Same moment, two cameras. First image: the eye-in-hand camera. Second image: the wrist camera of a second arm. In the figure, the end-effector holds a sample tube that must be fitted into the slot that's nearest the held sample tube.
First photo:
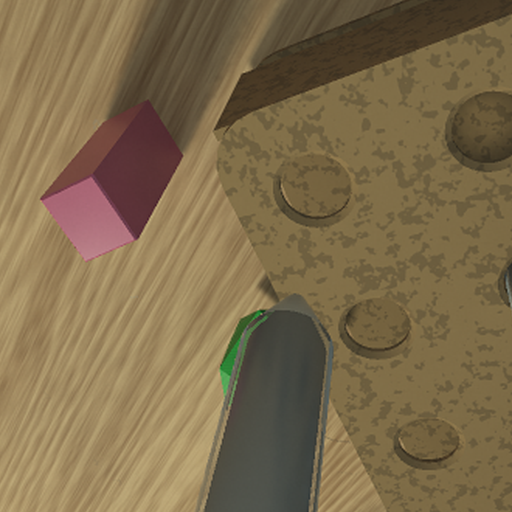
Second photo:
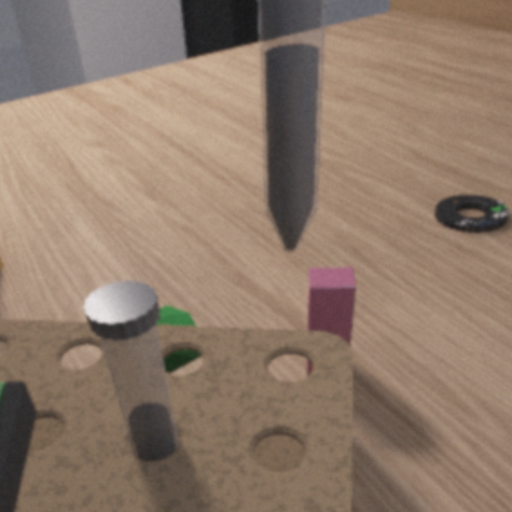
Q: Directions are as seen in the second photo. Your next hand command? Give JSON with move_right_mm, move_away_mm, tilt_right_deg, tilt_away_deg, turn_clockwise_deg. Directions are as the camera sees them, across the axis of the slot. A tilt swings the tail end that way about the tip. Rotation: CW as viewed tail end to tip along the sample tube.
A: {"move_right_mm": 0.0, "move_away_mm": 0.3, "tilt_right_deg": 0, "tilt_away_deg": 0, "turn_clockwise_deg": 0}
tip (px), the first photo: (295, 302)
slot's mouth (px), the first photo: (315, 189)
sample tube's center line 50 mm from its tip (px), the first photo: (262, 478)
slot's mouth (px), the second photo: (290, 363)
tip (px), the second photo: (290, 249)
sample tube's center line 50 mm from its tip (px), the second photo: (291, 100)
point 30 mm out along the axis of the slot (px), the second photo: (290, 304)
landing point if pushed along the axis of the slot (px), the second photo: (290, 363)
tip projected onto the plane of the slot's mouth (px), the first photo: (316, 189)
